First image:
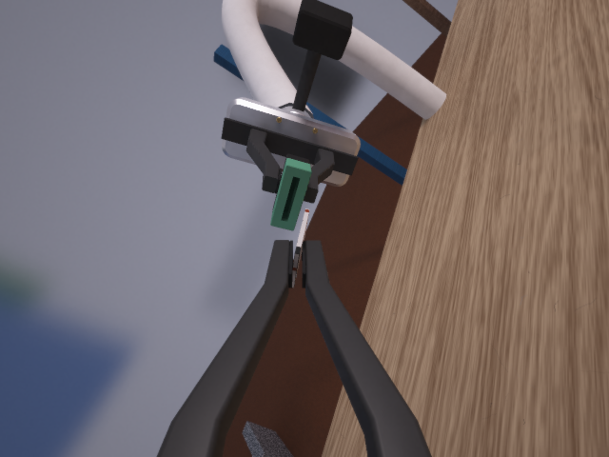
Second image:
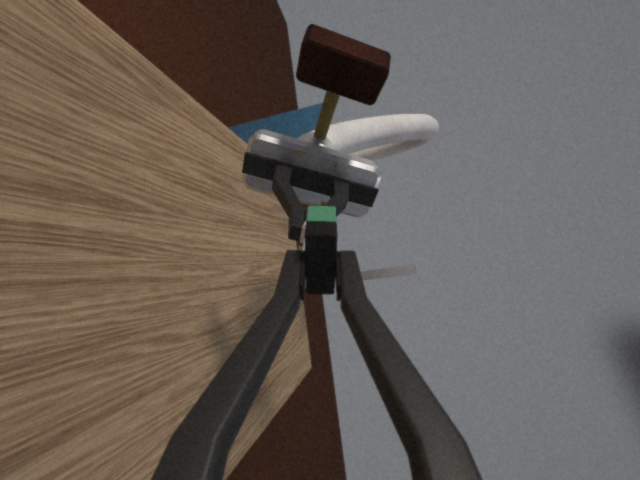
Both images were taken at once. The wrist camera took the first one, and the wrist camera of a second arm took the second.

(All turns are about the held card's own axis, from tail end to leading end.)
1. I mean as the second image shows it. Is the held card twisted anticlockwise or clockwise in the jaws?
anticlockwise

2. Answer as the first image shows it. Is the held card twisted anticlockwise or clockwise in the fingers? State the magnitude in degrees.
clockwise, 6 degrees

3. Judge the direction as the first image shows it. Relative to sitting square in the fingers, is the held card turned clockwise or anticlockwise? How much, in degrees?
clockwise, 6 degrees
